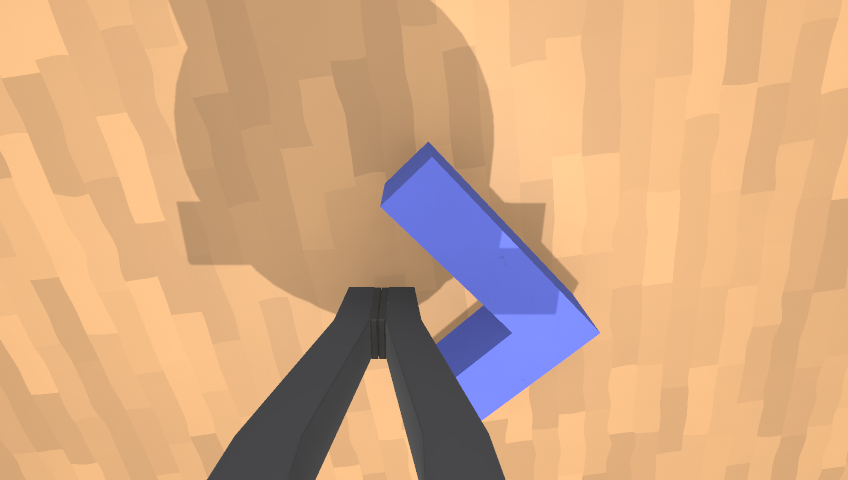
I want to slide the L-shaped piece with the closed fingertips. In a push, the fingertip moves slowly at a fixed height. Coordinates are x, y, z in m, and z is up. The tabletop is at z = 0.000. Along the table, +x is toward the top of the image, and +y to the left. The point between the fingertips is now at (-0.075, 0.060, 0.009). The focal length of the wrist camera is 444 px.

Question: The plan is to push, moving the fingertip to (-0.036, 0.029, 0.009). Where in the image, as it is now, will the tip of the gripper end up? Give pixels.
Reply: (469, 204)

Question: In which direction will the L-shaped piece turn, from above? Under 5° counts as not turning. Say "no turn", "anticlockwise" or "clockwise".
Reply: clockwise

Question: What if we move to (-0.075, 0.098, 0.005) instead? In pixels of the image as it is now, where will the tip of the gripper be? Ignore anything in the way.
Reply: (282, 300)

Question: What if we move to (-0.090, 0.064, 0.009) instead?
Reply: (371, 338)
